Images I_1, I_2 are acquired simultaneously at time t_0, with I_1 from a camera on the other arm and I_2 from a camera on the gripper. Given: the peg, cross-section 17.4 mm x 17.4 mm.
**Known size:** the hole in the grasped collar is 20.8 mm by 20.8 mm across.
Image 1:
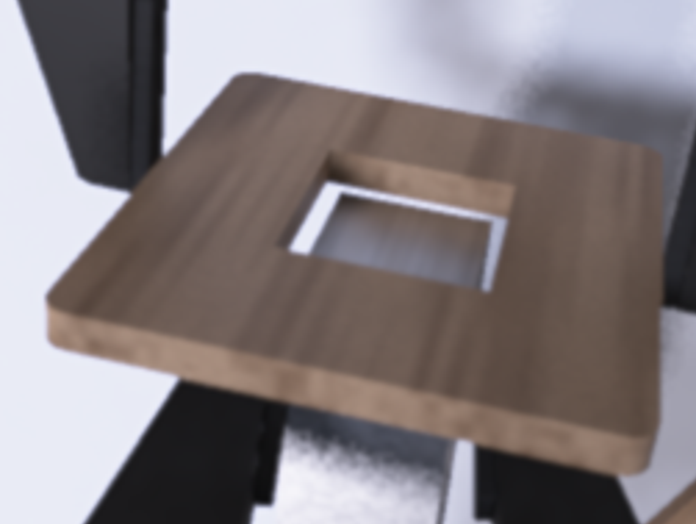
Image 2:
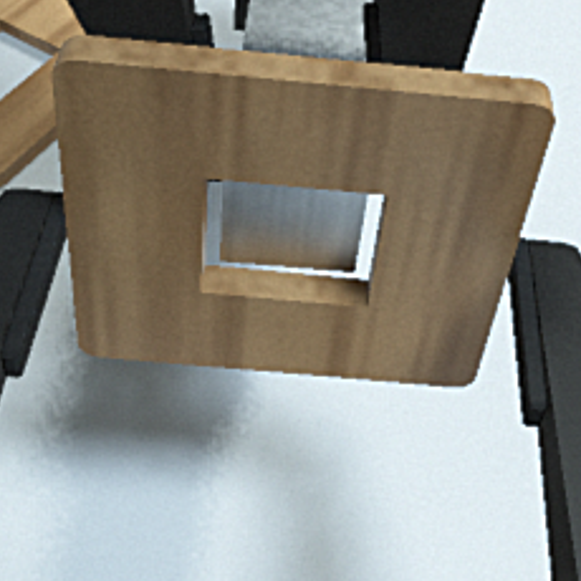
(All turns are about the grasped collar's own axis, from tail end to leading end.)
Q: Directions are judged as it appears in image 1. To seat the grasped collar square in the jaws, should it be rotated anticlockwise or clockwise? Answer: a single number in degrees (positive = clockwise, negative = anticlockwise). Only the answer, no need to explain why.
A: 0
